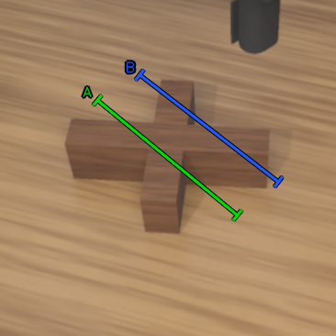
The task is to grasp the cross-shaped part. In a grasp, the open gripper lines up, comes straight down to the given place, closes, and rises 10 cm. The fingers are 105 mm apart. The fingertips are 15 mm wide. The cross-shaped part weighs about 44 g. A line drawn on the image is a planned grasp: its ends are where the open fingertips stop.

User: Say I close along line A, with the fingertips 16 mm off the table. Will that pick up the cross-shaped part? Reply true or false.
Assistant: true
